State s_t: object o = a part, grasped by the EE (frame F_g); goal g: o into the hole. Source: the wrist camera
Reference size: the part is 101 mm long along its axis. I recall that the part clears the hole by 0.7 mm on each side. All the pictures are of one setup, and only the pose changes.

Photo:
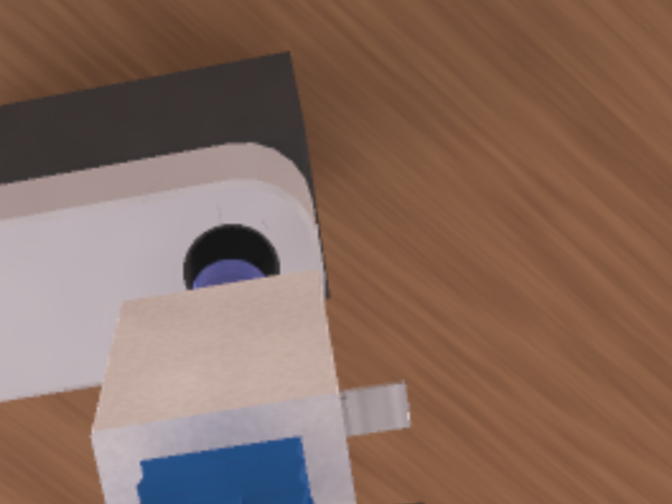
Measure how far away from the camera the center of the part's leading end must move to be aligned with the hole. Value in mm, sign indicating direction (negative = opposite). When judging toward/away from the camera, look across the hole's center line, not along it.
0

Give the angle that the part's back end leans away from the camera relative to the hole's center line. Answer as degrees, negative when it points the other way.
0

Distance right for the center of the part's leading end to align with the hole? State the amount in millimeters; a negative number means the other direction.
0

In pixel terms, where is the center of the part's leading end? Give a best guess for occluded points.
(231, 297)

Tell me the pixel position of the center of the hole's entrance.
(231, 271)

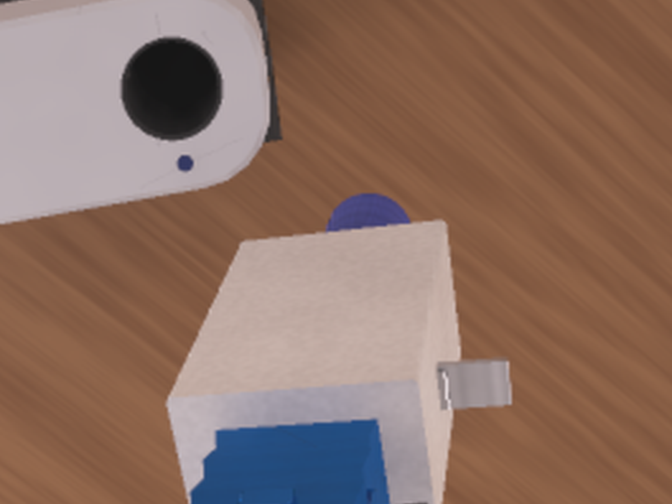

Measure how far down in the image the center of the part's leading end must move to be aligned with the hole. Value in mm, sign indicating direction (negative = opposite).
-14

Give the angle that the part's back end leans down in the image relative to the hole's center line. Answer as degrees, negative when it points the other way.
7

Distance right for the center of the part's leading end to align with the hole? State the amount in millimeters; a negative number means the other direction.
-23

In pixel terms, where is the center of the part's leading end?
(369, 231)

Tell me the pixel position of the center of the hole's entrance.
(171, 89)

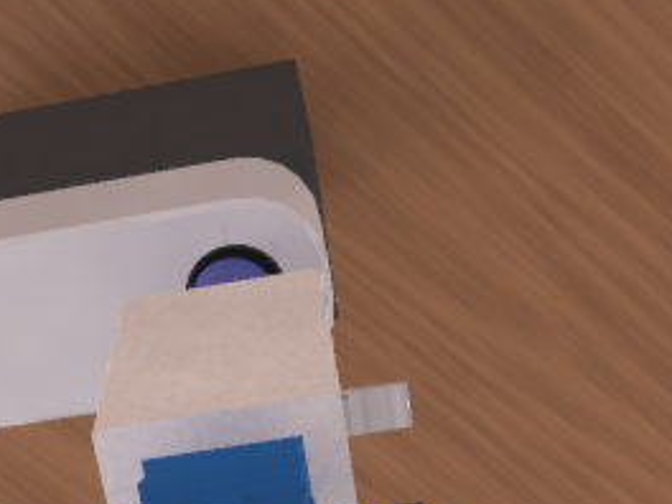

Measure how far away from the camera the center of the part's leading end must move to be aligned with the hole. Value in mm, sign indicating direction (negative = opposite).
0

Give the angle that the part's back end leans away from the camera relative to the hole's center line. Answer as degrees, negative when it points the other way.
0

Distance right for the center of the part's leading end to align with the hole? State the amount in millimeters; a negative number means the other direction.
0

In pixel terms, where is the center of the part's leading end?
(233, 296)

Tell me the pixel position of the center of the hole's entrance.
(236, 293)

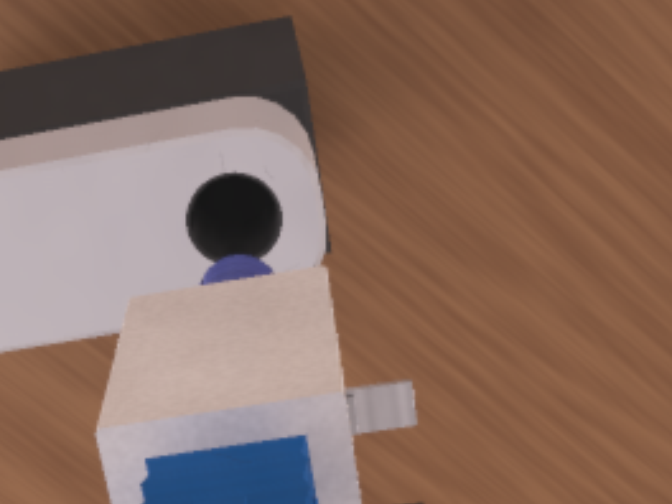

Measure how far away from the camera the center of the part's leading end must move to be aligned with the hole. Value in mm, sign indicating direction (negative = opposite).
-5

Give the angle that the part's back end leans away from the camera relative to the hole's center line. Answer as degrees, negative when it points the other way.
0

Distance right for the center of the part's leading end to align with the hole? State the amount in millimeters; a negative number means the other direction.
-1

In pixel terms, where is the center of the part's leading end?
(239, 293)

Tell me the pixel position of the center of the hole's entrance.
(234, 220)

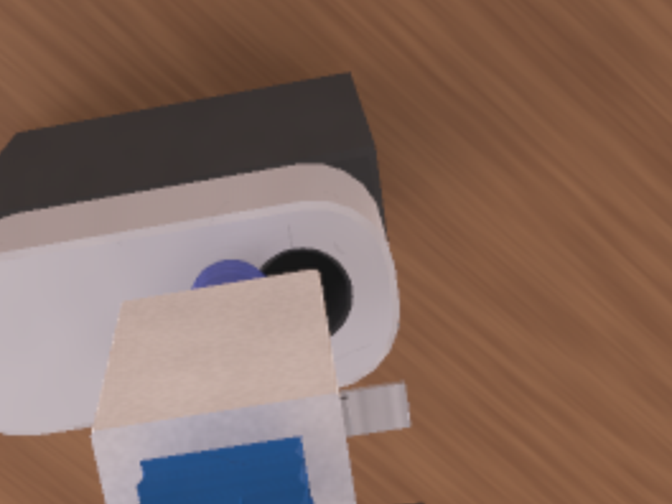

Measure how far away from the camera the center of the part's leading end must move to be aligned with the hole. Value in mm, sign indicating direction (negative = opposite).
0

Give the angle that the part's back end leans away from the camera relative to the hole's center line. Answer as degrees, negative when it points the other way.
1

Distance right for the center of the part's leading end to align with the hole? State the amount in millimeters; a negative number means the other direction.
8

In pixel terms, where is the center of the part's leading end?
(231, 297)

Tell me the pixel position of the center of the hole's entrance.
(301, 297)

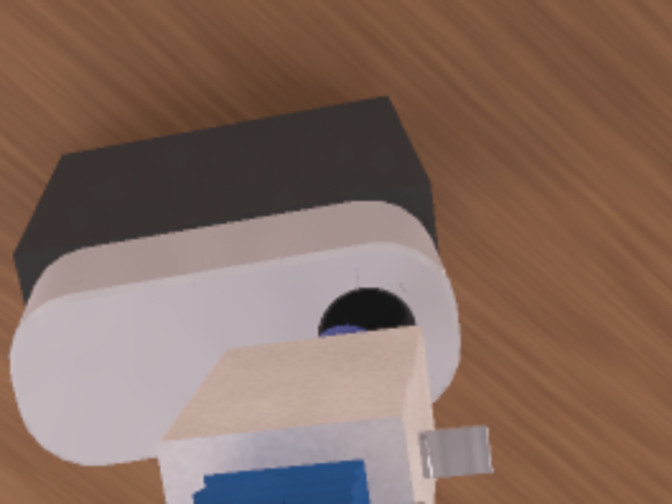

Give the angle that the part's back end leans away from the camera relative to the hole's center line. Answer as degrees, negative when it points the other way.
-9

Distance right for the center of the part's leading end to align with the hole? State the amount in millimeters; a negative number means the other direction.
3

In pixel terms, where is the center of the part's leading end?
(346, 364)

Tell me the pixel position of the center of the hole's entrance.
(367, 334)

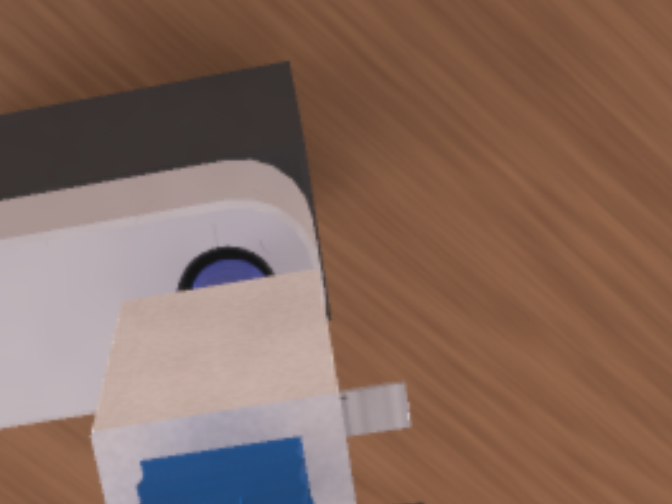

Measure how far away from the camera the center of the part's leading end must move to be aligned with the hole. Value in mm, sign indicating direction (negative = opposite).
0

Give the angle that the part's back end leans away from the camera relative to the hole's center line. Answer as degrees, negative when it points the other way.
0

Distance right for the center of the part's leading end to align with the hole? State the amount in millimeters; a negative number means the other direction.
0

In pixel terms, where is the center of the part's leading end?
(231, 297)

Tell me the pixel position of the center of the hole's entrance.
(228, 295)

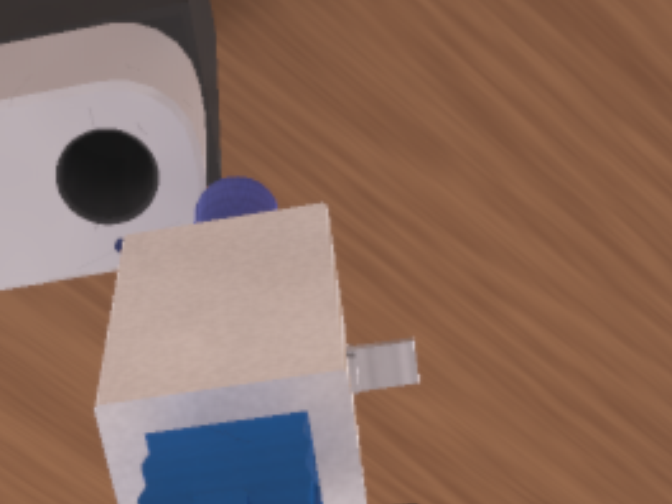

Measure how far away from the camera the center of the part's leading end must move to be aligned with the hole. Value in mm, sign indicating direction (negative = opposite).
-2

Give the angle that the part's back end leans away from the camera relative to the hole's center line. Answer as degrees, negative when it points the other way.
-2

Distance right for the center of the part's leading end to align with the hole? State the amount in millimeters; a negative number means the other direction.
-15

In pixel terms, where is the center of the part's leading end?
(236, 214)

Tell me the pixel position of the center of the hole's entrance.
(107, 177)
